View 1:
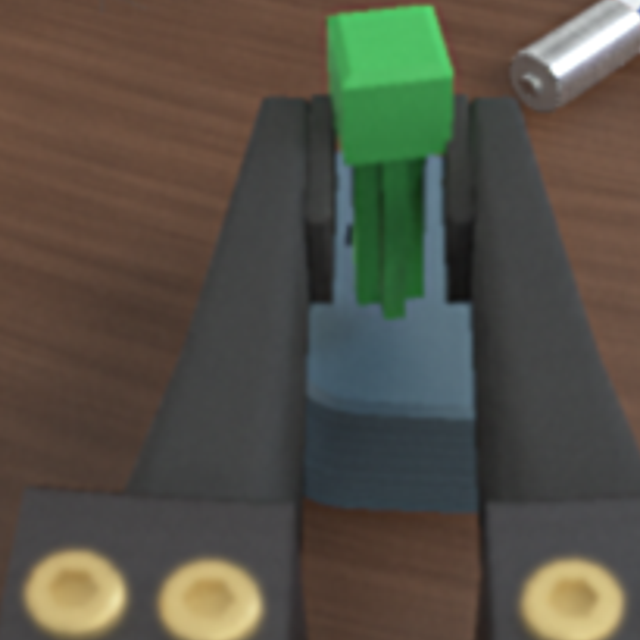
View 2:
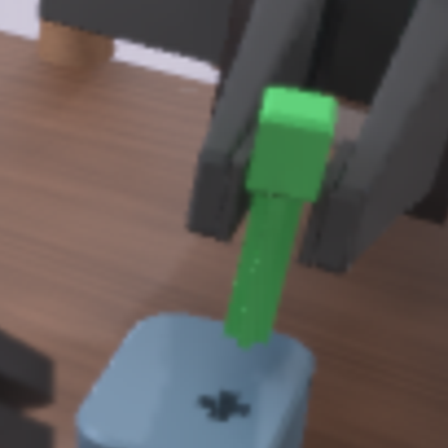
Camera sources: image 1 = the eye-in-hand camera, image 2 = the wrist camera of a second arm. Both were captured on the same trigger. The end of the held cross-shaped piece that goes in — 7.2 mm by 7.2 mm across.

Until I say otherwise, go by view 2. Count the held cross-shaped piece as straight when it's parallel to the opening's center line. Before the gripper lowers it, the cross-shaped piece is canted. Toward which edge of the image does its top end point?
Right
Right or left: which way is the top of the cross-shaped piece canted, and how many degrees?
Right, 6 degrees
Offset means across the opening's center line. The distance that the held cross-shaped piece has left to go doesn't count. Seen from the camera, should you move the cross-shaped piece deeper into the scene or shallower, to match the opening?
Shallower
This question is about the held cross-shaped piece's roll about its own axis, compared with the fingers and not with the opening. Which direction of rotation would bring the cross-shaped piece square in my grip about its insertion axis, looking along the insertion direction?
Clockwise
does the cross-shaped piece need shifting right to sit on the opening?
no
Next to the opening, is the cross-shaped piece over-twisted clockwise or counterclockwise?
counterclockwise
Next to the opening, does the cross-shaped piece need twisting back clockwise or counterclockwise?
clockwise
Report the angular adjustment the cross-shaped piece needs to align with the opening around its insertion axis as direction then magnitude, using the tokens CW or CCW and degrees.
CW 10
